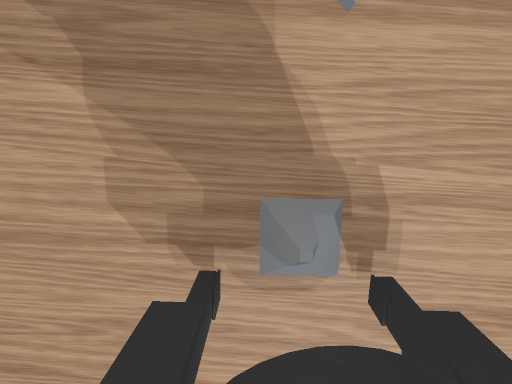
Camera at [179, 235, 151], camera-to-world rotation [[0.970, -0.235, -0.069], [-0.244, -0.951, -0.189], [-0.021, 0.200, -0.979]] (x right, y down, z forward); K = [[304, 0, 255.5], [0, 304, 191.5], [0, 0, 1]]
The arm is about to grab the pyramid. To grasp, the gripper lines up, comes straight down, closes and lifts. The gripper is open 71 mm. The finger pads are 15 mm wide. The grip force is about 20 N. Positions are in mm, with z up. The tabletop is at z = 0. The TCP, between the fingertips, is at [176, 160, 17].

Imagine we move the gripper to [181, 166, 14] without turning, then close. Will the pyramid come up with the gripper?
No.
